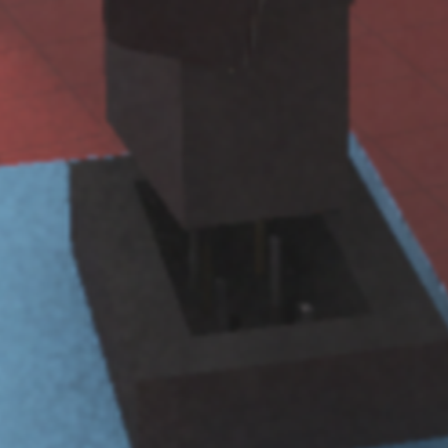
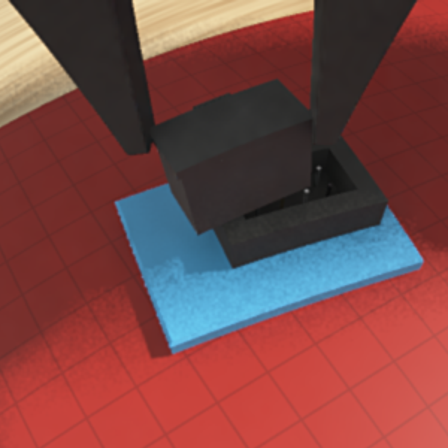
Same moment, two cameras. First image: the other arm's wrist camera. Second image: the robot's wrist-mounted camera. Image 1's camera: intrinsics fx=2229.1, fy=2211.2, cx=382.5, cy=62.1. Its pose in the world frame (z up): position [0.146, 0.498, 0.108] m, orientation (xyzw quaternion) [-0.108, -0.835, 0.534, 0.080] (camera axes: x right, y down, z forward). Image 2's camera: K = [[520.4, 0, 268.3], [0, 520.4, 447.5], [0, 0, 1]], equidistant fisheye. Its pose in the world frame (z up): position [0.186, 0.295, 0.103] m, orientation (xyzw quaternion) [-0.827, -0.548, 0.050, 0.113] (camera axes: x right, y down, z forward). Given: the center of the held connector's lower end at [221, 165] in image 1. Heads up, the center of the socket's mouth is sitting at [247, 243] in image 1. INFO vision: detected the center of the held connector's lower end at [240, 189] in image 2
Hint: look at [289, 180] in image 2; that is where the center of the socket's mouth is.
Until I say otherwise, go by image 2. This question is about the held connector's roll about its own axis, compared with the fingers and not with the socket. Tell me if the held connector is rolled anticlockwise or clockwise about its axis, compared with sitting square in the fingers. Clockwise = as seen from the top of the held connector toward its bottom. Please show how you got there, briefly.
Across its bottom, its midline runs from [184, 214] to [294, 166]
Square in the fingers, that would run from [179, 194] to [302, 185]
So it's rolled about 26° anticlockwise
Answer: anticlockwise

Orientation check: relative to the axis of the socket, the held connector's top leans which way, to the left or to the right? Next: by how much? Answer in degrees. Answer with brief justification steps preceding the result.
Bottom at [240, 189]
20 mm back along its center line: [230, 123]
If it were straight, that would be at [240, 121]
The difference has a component of 9.8 px to the left
At about 5.31 px/mm, that's 9.8 / 5.31 = 1.8 mm
Its top leans asin(1.8 / 20) = 5° that way, so its bottom points to the right
Answer: left, 5°

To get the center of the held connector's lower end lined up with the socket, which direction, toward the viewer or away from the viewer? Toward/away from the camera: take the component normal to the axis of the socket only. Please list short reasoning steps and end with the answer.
Image 2: bottom at [240, 189], socket at [289, 180]
Image 1: bottom at [221, 165], socket at [247, 243]
Let g be the gap along the axis, d the offset away from image 2's camera, and s the offset to the right in image 2
s ≈ -10.9 mm
In image 2 it looks -2.9 mm out along the axis: 0.69 g + 0.72 d + 0.05 s = -2.9
In image 1 it looks 7.1 mm out along the axis: 0.87 g - 0.11 d - 0.48 s = 7.1
Solving: g = 1.5 mm, d = -4.8 mm
Answer: away

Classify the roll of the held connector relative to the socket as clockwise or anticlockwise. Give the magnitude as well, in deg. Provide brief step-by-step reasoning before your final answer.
Across its bottom, its midline runs from [184, 214] to [294, 166]
Matched to the socket, that would run from [182, 210] to [296, 170]
So it's rolled about 5° anticlockwise
Answer: anticlockwise, 5°

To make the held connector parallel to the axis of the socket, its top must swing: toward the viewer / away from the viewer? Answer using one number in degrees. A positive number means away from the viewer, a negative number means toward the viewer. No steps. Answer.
1
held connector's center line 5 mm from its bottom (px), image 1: [220, 113]
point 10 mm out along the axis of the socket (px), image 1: [246, 139]
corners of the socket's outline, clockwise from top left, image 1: [133, 180], [295, 163], [374, 314], [191, 337]
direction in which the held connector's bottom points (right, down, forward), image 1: [-0.01, 0.94, 0.33]
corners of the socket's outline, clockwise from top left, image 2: [221, 175], [328, 147], [358, 189], [245, 220]
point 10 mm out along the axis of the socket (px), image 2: [293, 149]
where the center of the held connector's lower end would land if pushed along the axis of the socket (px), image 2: [240, 193]
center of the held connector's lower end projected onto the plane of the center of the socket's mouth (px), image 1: [221, 180]
